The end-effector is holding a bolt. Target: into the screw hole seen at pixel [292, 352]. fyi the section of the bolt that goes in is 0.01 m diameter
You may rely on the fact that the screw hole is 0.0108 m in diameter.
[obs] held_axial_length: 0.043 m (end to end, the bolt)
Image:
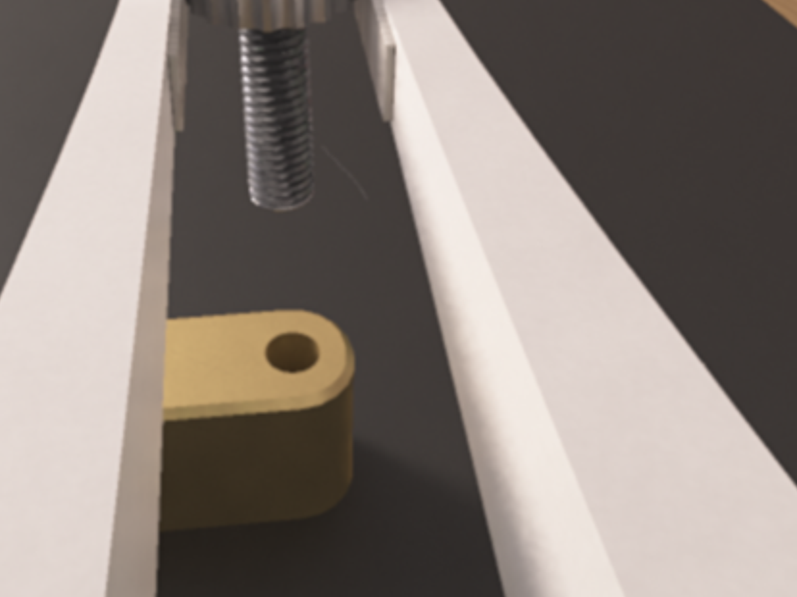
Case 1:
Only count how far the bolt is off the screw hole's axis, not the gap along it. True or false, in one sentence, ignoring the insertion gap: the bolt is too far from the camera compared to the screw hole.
False, it is not too far from the camera.
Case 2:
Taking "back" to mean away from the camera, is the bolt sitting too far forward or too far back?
too far forward
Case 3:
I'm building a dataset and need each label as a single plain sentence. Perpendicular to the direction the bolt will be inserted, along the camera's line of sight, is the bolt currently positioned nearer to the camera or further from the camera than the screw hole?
It is positioned nearer to the camera.
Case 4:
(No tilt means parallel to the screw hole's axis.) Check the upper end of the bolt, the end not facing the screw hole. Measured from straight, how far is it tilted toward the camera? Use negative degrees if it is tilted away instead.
-3°
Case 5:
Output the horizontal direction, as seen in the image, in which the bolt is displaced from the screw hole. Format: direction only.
left
